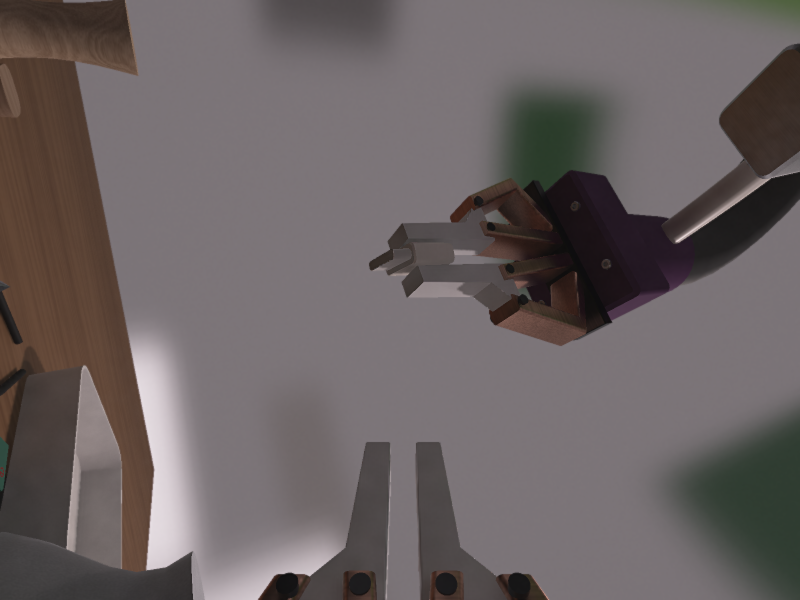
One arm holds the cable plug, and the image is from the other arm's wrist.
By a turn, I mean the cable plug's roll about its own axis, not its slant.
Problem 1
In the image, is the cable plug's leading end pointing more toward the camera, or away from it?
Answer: Toward
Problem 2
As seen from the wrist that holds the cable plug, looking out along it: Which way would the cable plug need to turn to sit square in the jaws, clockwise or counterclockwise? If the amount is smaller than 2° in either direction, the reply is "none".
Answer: Clockwise
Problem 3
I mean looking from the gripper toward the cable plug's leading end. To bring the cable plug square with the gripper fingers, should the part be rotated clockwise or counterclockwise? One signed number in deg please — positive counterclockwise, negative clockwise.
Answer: -15
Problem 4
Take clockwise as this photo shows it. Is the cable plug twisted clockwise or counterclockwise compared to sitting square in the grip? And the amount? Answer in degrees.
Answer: Clockwise, 15°
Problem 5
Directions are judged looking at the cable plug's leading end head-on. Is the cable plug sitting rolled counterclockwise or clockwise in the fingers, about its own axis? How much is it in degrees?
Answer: Clockwise, 15°
